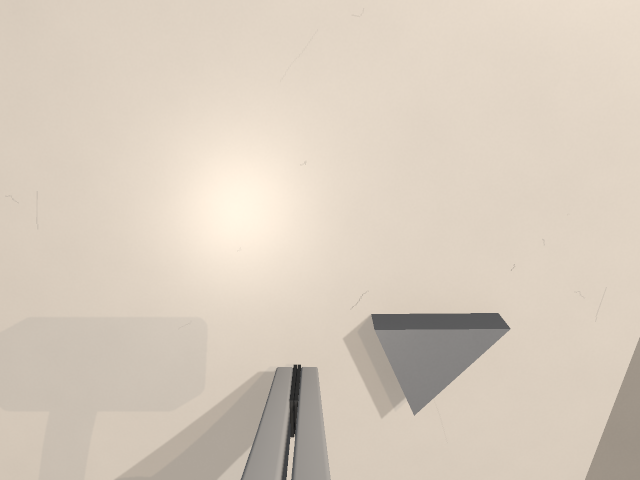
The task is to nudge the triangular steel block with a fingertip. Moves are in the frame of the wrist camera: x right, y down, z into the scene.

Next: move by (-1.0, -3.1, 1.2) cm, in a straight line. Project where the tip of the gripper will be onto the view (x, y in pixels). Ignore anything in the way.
(272, 286)

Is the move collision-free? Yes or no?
No
